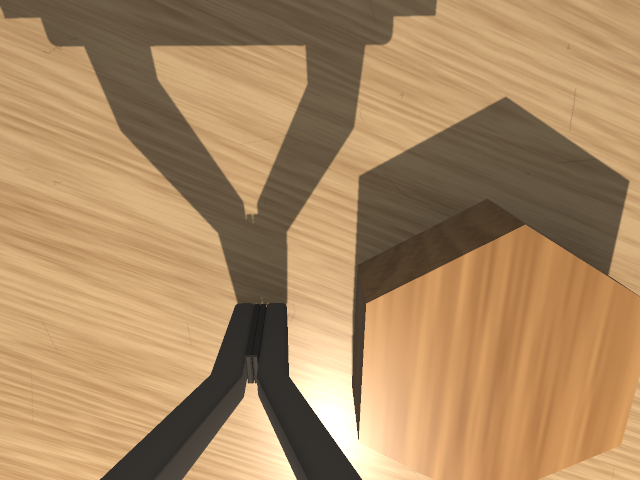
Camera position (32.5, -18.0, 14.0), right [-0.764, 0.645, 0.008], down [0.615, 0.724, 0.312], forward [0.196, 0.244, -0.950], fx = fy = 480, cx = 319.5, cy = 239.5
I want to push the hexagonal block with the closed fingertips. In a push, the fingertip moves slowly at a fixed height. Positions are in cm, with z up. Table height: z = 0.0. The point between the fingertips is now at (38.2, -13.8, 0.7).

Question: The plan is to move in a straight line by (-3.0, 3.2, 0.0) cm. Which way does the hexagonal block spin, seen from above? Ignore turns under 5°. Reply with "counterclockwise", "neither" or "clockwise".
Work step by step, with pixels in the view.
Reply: The push goes from (261, 316) to (399, 330).
In the view, it goes mostly right.
The center of mass is at (484, 351). Projected to the push's height, it's at (476, 339).
The push's line passes through the center of mass.
Pushing right, through the center of mass, slides it with almost no turn.
Answer: neither
